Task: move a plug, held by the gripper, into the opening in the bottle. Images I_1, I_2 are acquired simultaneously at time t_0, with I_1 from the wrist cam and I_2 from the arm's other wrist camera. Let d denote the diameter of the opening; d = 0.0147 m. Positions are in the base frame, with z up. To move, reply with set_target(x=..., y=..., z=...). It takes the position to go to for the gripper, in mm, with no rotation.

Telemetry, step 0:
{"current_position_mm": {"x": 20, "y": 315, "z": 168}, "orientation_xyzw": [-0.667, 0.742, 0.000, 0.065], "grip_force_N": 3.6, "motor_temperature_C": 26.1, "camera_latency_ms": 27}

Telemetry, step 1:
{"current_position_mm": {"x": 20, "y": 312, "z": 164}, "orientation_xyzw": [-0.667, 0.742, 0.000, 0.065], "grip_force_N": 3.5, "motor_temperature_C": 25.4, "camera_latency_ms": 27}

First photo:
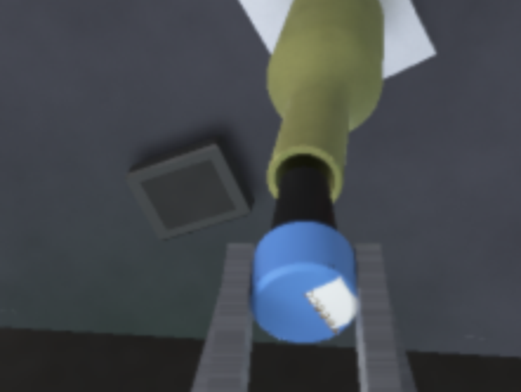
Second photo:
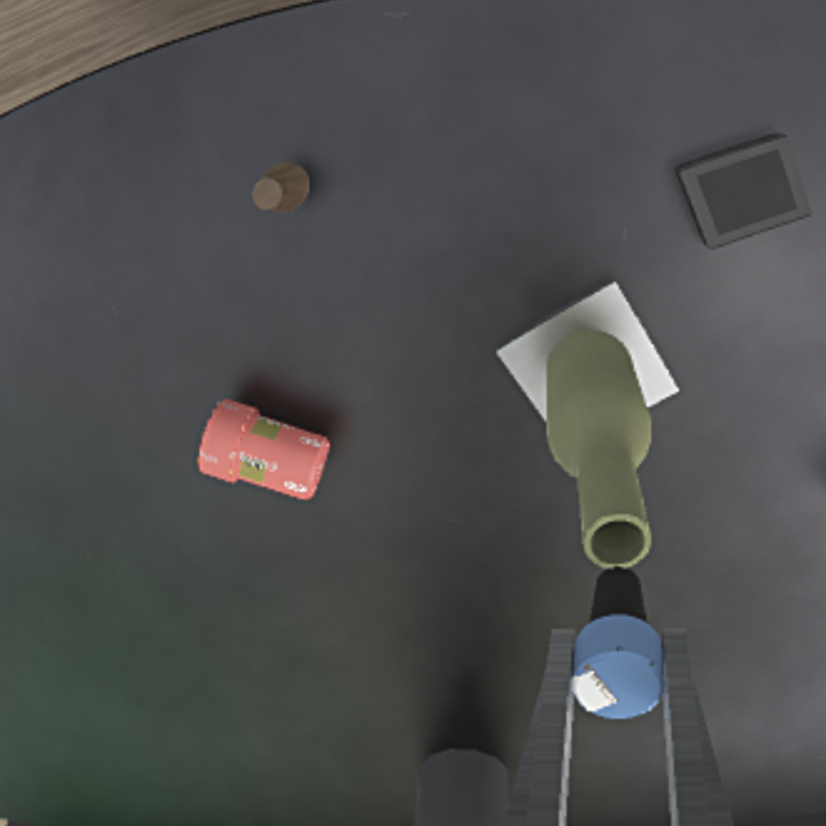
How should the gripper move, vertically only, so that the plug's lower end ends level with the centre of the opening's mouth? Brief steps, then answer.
Now at {"x": 20, "y": 312, "z": 164}
Move by {"x": 0, "y": 0, "z": -12}
x: 20 + 0 = 20
y: 312 + 0 = 312
z: 164 - 12 = 152
Answer: set_target(x=20, y=312, z=152)

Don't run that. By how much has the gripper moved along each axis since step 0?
{"x": 0, "y": -3, "z": -4}
